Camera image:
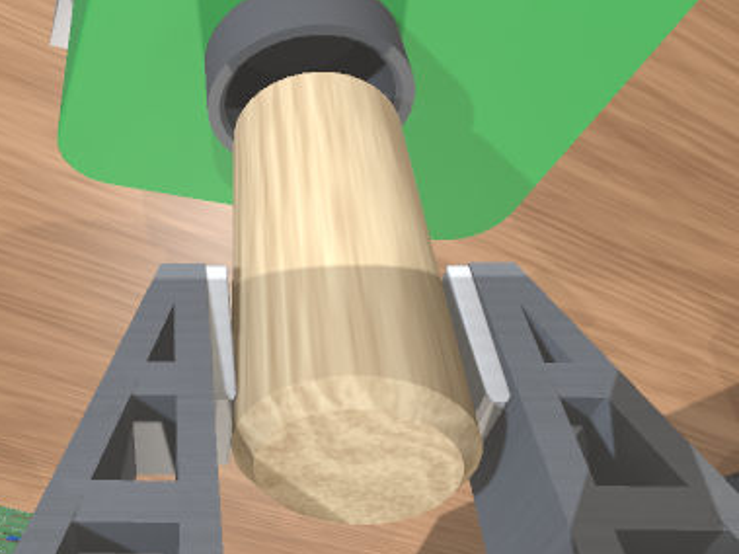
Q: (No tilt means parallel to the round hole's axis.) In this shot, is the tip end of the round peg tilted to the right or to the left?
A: It's tilted to the right.
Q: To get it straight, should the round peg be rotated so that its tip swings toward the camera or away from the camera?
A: Toward the camera
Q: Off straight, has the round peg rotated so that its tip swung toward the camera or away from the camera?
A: Away from the camera
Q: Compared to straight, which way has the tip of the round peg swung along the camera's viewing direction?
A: Away from the camera
